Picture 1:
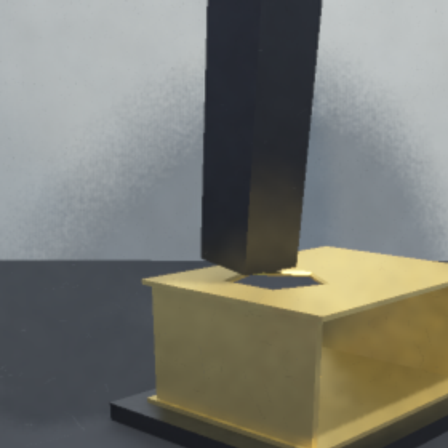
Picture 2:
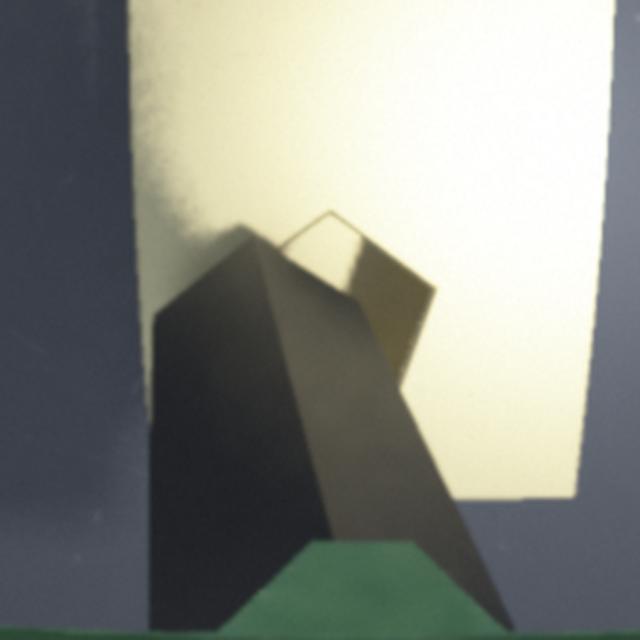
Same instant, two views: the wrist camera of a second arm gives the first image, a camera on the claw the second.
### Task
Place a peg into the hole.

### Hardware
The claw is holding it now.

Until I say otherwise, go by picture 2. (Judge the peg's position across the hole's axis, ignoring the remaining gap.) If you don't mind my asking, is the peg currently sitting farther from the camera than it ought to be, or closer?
farther
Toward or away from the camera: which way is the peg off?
Away from the camera
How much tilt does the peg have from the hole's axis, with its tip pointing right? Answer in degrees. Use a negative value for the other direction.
-10.6
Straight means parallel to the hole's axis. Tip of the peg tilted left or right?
Left
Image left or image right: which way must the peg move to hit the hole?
Image right
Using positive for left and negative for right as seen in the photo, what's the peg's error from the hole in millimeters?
+13 mm
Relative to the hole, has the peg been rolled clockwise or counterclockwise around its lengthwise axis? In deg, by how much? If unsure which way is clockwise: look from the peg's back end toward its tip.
0.8° counterclockwise
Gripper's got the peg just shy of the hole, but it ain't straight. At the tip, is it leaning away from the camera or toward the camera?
Toward
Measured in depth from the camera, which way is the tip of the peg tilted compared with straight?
Toward the camera
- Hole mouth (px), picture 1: (277, 278)
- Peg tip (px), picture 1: (249, 257)
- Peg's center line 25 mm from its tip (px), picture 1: (253, 193)
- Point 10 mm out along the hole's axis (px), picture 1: (277, 252)
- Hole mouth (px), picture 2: (330, 321)
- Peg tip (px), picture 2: (257, 338)
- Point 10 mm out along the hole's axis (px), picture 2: (329, 337)
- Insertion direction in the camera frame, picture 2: [-0.02, -0.36, 0.93]
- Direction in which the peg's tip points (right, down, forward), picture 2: [-0.19, -0.46, 0.87]
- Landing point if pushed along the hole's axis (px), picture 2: (260, 326)
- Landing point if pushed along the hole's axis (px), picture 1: (249, 274)
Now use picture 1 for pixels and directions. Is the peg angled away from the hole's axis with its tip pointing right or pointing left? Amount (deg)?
3.1° left
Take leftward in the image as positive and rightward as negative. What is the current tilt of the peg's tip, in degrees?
3.1°
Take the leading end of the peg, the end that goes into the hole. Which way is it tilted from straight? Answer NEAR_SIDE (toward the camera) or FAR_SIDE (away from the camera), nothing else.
FAR_SIDE
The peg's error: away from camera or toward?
Away from the camera.
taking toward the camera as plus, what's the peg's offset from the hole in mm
-8 mm
